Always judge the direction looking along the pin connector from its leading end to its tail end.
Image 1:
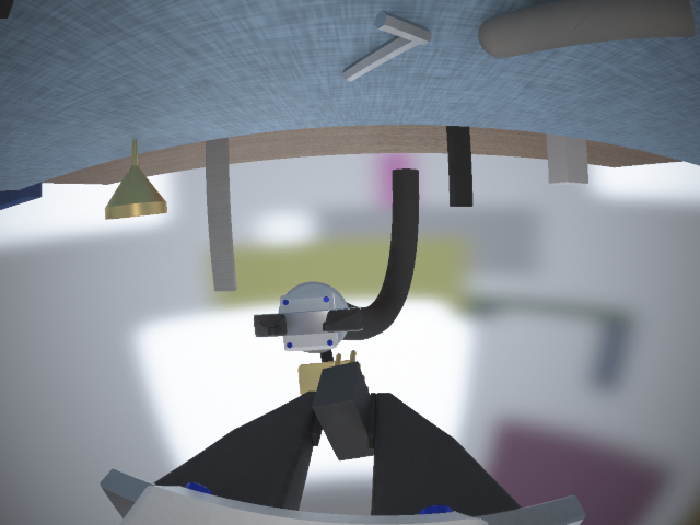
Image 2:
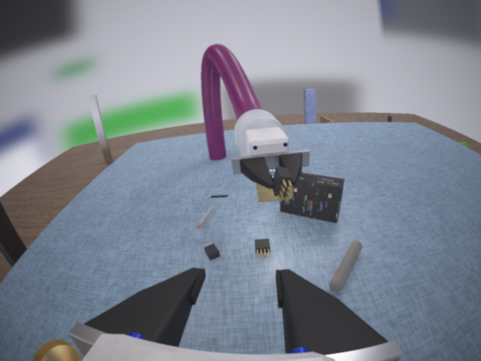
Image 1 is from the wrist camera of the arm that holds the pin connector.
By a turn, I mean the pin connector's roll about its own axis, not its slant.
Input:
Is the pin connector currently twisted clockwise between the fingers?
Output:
Yes
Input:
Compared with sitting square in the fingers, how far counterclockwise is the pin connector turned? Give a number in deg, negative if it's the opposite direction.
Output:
-15.1
